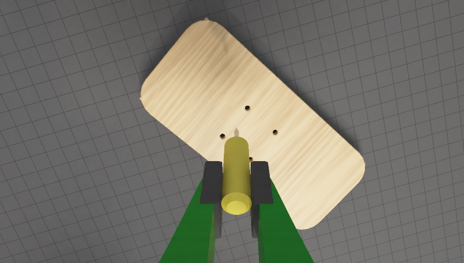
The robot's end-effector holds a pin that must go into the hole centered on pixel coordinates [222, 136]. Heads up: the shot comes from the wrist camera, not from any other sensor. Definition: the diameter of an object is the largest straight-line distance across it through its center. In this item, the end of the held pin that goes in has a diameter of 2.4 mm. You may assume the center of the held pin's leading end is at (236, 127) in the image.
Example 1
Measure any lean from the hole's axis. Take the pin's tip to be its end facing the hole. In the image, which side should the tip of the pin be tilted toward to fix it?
Left
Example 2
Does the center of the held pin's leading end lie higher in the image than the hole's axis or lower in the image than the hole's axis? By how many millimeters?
Higher, 10.3 mm
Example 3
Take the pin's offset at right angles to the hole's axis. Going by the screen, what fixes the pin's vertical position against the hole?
Bring it lower
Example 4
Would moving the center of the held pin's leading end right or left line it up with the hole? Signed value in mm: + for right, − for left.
-6.3
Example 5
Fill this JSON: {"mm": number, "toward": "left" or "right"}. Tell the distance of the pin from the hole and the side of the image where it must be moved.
{"mm": 6.3, "toward": "left"}
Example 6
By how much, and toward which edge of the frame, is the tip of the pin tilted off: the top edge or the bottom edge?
19° toward the top edge
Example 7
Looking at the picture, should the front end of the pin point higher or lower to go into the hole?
lower
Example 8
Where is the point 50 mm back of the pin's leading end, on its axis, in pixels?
(236, 202)
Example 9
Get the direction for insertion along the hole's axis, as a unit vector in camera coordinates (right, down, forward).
[-0.06, -0.24, 0.97]
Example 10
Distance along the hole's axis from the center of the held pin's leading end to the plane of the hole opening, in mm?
Hard to tell when looking along the axis: roughly 13 to 32 mm. A look from the side would settle it.
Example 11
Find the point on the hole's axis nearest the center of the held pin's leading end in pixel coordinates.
(223, 148)
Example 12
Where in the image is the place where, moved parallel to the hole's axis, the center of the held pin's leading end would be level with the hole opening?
(233, 118)
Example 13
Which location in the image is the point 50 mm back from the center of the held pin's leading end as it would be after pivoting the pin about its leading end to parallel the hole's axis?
(246, 161)
